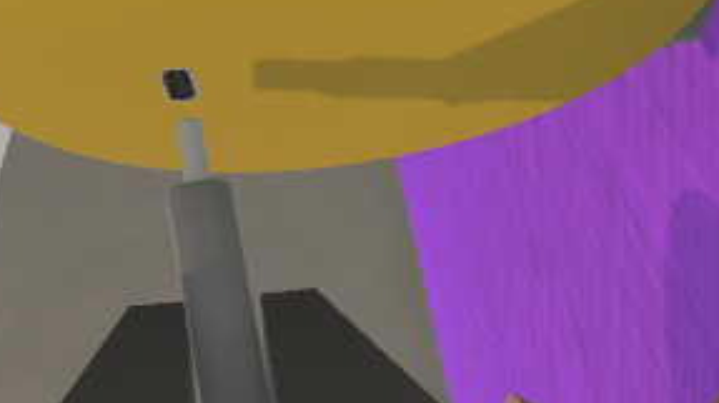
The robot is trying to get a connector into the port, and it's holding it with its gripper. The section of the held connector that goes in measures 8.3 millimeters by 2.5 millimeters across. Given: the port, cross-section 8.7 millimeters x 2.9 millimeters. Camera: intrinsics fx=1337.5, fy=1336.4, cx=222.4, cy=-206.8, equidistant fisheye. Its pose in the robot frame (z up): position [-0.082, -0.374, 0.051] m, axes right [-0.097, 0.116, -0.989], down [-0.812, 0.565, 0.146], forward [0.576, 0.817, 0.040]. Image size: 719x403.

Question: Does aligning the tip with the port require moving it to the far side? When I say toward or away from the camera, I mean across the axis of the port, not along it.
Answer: Yes
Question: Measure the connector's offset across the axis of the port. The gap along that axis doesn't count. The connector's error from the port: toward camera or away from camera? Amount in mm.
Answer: Toward camera, 4 mm.
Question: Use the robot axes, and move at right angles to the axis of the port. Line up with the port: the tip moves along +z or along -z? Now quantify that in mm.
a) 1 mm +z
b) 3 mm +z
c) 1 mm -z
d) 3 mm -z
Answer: a
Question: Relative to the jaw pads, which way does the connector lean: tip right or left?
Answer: Left
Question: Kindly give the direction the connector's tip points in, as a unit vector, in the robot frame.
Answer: [1.00, 0.00, 0.07]
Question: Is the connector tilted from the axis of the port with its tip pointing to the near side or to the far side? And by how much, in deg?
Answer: 0.2 deg to the far side
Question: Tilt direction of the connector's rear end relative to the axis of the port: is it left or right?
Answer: Right
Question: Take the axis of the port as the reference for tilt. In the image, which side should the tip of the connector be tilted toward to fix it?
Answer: Right
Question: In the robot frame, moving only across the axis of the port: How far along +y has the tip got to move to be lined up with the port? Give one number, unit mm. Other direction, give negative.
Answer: 4
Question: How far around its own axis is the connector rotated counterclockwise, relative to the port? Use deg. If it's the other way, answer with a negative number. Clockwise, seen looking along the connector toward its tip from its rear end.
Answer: -5.4
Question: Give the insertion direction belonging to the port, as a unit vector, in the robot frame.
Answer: [1.00, 0.00, 0.00]
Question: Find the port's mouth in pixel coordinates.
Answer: (178, 85)
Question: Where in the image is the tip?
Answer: (188, 131)
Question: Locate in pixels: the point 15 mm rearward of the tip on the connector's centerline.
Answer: (212, 272)
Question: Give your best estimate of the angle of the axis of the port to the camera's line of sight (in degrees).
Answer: 67.1
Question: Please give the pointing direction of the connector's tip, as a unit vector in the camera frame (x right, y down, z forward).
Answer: [-0.16, -0.80, 0.57]
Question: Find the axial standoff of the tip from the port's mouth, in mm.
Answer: 7
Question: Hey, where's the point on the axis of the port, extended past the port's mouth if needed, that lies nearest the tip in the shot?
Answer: (184, 145)
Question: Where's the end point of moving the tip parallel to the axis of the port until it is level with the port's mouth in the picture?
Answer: (182, 69)
